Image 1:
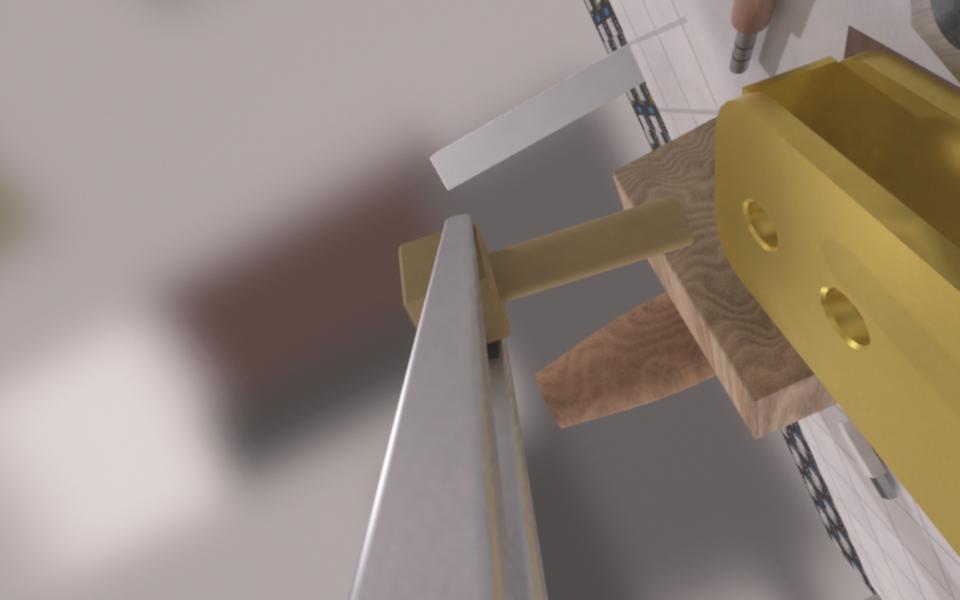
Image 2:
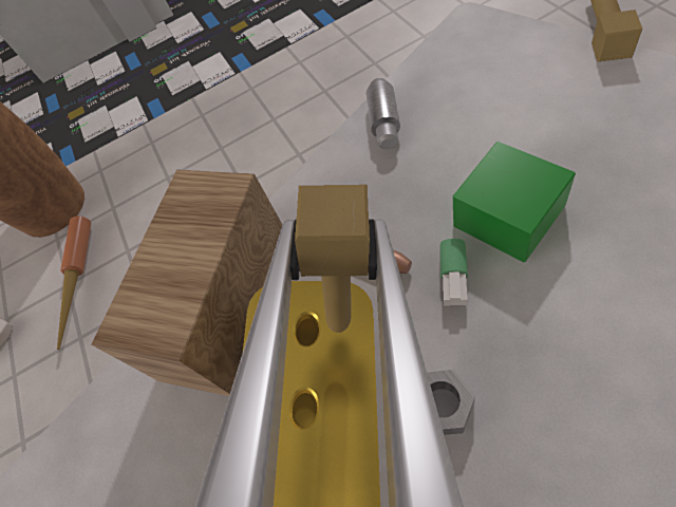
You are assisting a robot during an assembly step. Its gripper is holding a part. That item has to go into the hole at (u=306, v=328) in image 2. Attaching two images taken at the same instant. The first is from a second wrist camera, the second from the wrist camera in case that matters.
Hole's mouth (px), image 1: (759, 225)
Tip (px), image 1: (680, 219)
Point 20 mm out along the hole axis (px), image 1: (686, 251)
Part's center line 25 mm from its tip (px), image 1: (579, 251)
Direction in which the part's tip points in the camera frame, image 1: [0.95, -0.29, -0.08]
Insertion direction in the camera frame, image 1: [0.94, -0.33, -0.03]
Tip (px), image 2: (338, 315)
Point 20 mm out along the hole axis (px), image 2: (303, 310)
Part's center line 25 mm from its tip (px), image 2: (336, 284)
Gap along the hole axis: 22.6 mm
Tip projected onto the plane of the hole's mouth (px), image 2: (339, 336)
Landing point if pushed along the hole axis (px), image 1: (770, 188)
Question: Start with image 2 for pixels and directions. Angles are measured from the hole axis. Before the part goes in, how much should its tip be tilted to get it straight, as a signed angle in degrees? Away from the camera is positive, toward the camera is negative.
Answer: +3.6°
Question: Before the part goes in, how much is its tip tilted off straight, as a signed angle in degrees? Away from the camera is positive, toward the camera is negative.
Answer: -3.6°
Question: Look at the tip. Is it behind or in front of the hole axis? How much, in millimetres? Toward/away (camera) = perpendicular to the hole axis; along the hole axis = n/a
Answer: 5.4 mm in front
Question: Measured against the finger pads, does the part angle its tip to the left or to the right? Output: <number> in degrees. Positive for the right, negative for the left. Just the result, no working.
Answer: 0.8
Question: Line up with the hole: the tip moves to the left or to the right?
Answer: Left
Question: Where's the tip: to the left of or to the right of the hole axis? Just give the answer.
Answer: Right
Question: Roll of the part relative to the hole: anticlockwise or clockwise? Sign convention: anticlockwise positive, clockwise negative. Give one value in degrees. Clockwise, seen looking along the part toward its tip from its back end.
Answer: 0.0
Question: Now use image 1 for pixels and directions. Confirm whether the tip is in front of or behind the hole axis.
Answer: In front
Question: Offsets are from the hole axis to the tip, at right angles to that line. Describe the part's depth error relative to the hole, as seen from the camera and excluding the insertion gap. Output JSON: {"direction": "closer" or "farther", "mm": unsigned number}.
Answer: {"direction": "closer", "mm": 12.8}
